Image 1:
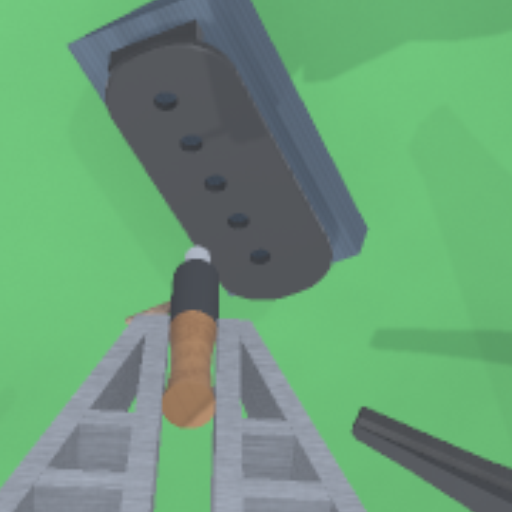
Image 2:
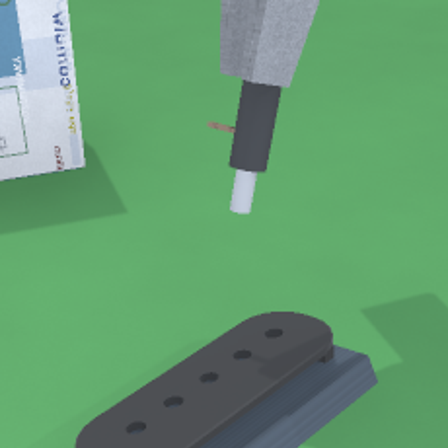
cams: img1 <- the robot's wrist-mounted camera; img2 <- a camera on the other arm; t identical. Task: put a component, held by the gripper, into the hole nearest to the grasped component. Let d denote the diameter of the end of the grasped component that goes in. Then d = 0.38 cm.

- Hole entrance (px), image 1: (191, 143)
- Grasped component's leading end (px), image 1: (197, 257)
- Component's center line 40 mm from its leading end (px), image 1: (189, 398)
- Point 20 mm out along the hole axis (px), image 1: (193, 223)
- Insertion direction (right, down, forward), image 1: [-0.04, -0.65, 0.76]
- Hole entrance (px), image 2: (242, 354)
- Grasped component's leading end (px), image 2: (239, 211)
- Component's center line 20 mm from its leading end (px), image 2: (260, 93)
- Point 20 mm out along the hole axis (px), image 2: (231, 266)
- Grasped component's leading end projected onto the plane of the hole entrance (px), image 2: (254, 351)
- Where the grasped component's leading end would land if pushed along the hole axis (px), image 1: (194, 132)
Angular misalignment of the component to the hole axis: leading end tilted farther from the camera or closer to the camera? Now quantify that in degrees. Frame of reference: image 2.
Closer, 9°
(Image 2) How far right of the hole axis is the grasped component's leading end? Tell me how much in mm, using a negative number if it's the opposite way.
3
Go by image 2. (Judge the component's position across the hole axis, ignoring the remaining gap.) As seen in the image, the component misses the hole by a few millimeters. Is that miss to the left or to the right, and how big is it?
To the right, 3 mm
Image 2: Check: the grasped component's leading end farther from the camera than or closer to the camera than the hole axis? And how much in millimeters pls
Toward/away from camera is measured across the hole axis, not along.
0 mm
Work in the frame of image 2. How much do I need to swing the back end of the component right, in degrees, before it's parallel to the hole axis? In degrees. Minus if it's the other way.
-17
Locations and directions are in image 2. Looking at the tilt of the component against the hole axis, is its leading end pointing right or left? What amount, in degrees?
Left, 17°
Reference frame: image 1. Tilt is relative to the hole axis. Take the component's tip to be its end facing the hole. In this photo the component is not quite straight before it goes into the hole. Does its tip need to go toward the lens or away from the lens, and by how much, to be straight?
Toward the lens, 19°
